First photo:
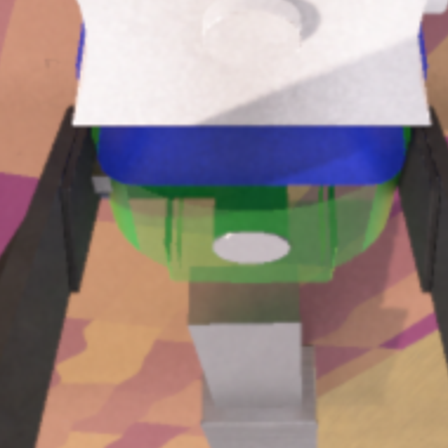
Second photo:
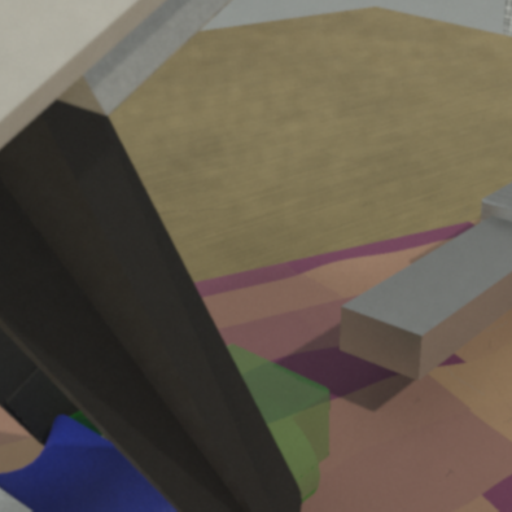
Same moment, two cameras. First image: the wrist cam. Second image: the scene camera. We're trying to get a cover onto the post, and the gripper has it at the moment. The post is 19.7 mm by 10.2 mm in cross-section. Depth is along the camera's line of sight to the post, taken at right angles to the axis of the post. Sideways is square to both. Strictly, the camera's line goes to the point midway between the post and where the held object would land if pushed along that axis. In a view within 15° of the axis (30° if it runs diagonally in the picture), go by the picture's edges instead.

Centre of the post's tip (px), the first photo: (243, 294)
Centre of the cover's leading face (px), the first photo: (250, 234)
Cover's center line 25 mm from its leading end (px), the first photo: (251, 157)
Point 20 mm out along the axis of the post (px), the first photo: (237, 254)
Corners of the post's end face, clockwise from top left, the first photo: (189, 266), (298, 264), (300, 323), (187, 325)
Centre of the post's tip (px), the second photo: (379, 342)
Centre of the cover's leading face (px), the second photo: (279, 398)
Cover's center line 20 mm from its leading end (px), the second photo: (198, 451)
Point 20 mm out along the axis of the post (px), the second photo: (319, 383)
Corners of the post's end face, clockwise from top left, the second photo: (341, 306), (421, 335), (418, 380), (339, 349)
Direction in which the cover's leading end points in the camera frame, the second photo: [0.60, -0.30, 0.74]
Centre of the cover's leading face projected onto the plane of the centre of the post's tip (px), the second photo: (368, 338)
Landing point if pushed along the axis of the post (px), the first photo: (258, 294)
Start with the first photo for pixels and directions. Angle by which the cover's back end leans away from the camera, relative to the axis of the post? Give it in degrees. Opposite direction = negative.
2
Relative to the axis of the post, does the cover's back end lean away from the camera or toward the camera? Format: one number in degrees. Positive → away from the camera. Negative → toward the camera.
2
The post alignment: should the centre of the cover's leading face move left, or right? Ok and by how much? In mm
Left, 2.6 mm
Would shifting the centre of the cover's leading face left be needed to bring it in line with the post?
Yes
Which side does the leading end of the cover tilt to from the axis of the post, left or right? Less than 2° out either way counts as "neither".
Left
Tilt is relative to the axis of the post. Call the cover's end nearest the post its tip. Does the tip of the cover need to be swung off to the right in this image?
Yes.
